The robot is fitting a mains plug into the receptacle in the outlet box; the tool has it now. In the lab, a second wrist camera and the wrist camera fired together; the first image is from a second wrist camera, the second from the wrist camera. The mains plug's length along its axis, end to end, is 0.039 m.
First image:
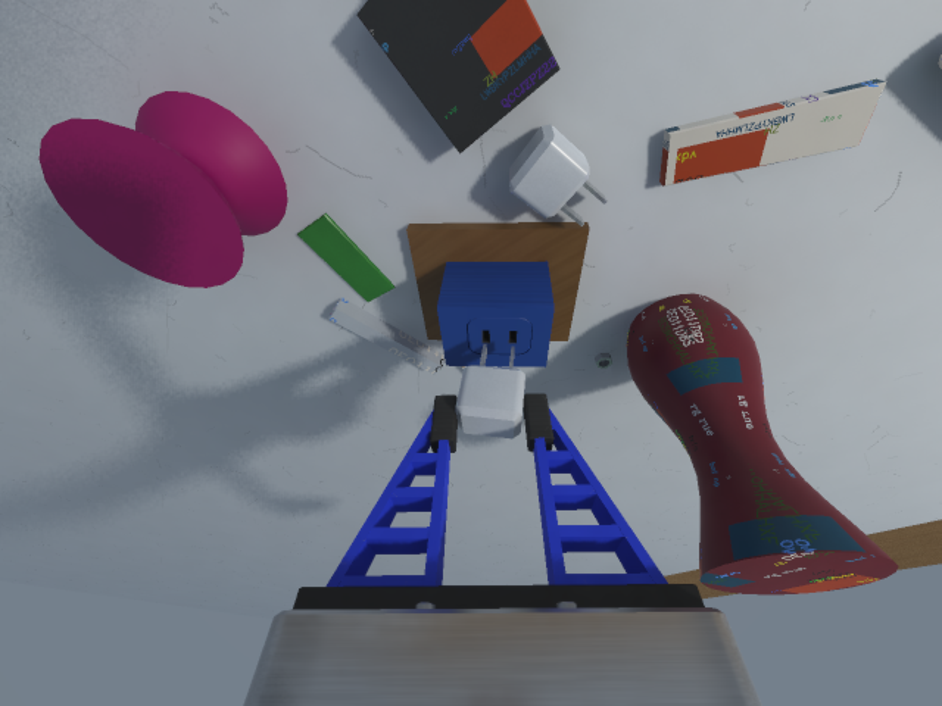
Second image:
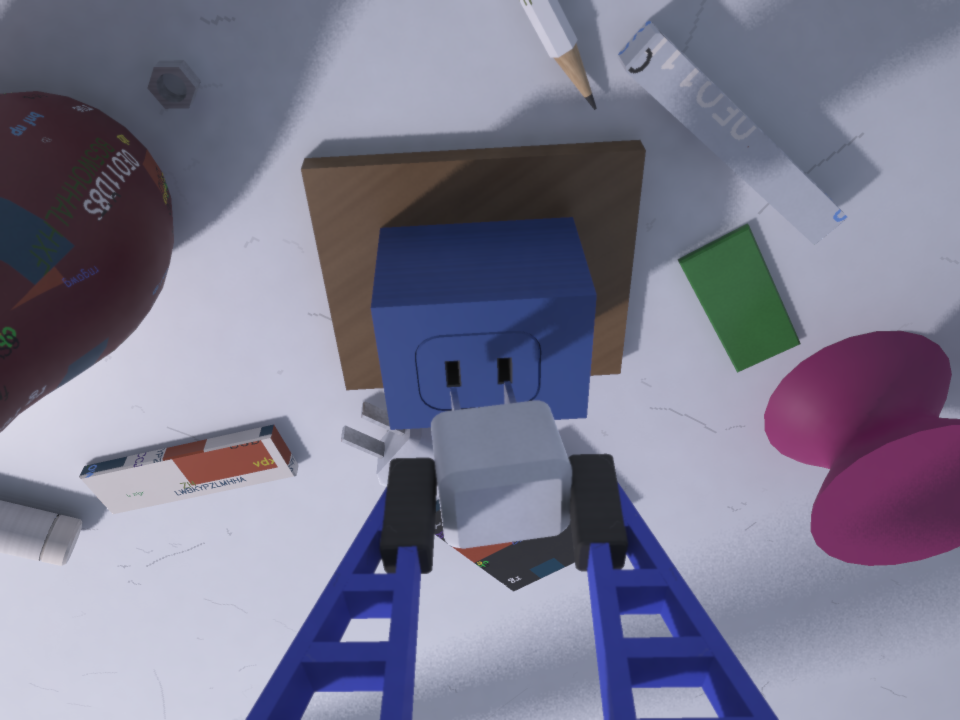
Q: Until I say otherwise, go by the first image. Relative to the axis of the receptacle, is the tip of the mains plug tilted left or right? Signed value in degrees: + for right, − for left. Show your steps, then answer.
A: Tip at (499, 349)
30 mm back along its center line: (490, 406)
If it were straight, that would be at (497, 403)
The difference has a component of 7.0 px left
At about 2.49 px/mm, that's 7.0 / 2.49 = 2.8 mm
Its tail end leans asin(2.8 / 30) = 5° that way, so its tip points right
Answer: 5
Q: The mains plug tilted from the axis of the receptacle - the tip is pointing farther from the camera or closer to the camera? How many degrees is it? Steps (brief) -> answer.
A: If it were straight, the mains plug would be seen about 46° from end-on
It's seen about 52° from end-on
Its tail end leans 52 - 46 = 6° farther from the camera, so its tip points closer to the camera
Answer: 6° closer
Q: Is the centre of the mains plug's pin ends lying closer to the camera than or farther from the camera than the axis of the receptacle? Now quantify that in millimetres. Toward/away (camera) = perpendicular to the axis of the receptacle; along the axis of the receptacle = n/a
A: 0.0 mm
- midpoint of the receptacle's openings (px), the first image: (499, 337)
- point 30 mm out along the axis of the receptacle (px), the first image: (498, 387)
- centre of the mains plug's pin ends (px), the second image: (480, 394)
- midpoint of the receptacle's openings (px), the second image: (479, 372)
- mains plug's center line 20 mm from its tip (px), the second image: (493, 449)
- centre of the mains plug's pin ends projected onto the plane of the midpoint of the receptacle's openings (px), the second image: (479, 372)
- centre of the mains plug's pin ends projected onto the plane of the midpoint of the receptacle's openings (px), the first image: (499, 337)
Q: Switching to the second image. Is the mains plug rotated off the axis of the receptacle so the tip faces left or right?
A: left
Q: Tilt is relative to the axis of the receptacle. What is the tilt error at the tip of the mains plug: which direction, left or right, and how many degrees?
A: Left, 6°
